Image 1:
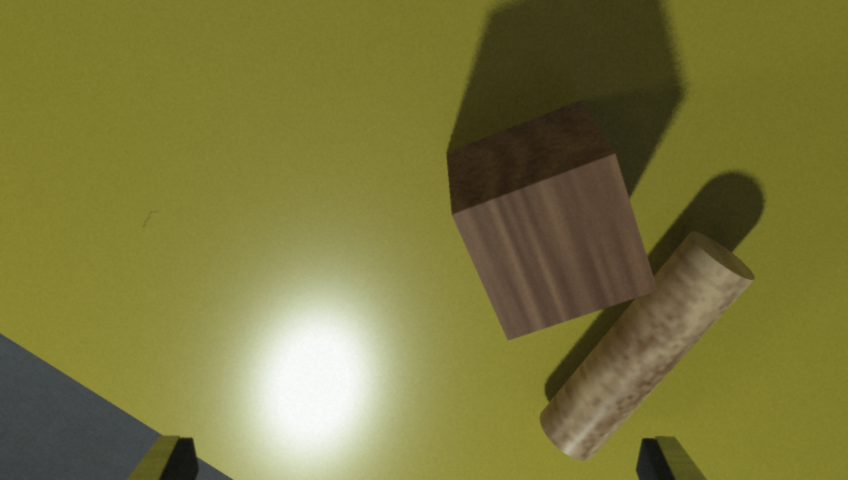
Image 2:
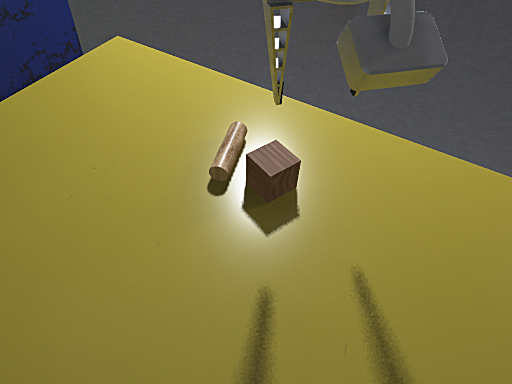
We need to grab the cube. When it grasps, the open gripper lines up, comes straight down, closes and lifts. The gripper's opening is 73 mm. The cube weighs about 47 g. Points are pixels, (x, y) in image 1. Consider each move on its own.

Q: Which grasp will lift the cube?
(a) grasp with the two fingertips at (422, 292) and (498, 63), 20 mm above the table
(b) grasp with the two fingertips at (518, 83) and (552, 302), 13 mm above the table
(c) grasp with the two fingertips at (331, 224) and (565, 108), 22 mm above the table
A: (b)

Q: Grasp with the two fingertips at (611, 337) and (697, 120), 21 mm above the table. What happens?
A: A finger catches its edge, and pushes it aside.

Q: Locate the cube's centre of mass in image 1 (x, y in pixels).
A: (545, 217)

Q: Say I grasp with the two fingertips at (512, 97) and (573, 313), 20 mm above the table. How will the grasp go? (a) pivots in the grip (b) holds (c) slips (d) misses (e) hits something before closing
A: b

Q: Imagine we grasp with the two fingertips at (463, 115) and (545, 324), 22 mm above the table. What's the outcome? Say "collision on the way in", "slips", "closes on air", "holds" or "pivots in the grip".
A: holds

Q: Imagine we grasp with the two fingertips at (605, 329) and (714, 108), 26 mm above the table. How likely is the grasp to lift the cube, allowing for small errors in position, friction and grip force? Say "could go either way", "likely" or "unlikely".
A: unlikely
